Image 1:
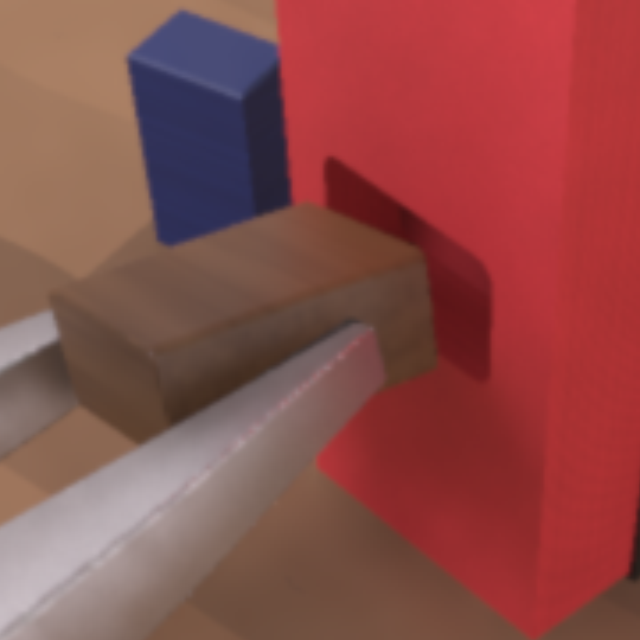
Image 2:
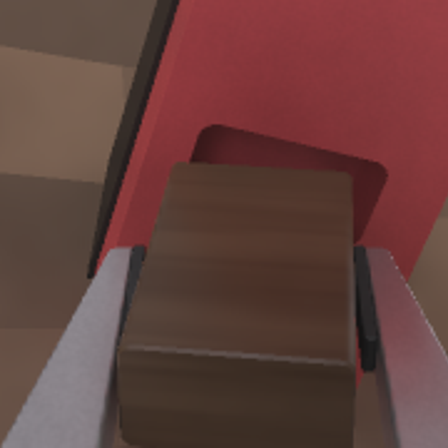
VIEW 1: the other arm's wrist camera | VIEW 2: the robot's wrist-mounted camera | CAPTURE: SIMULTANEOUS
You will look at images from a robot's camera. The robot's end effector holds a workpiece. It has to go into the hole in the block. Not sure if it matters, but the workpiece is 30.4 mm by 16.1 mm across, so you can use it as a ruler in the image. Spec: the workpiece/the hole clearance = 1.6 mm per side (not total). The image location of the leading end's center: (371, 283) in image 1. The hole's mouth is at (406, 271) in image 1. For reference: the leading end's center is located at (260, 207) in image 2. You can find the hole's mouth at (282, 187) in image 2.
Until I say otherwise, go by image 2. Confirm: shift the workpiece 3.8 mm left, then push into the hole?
Not yet. That move goes the wrong way. Tilt the workpiece's tail end 6° right and 7° to the far side, pivoting on its leading end. Twist it 17° clockwise, as seen from its tail end. Shift the workpiece 3.8 mm right. Then slide it straight in.
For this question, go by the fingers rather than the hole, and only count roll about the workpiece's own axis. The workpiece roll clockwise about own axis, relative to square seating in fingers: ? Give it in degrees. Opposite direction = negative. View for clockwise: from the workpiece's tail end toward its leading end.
0
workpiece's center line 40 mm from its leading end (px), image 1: (116, 378)
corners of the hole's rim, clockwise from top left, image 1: (321, 147), (493, 268), (489, 391), (330, 274)
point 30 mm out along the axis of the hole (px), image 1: (237, 371)
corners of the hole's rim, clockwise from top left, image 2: (203, 120), (393, 165), (356, 250), (173, 208)
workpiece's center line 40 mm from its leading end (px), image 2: (235, 401)
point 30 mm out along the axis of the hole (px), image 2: (291, 334)
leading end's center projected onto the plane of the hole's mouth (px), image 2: (260, 192)
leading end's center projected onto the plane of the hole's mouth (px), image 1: (391, 272)
